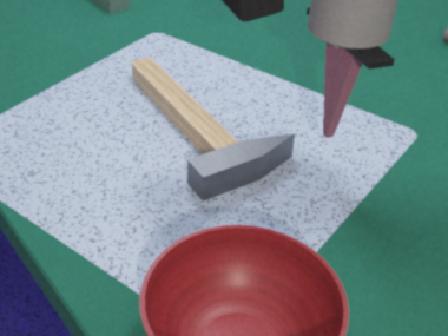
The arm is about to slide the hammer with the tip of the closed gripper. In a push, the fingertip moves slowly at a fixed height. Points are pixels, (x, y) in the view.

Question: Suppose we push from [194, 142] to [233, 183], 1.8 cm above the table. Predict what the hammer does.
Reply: It slides, and turns counterclockwise by about 35° (seen from above).
